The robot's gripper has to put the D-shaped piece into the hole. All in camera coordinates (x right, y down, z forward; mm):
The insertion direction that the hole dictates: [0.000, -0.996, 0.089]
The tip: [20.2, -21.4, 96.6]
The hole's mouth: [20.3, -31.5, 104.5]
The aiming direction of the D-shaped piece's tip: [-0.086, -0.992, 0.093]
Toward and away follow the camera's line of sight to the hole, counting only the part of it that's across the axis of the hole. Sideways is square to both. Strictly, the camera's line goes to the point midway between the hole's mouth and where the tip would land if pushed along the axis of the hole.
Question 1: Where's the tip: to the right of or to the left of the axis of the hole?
right
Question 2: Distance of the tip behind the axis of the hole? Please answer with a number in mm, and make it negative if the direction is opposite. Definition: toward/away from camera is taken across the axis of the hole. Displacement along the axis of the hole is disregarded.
-6.8
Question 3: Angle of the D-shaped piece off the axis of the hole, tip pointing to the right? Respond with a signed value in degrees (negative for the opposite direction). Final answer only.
-5
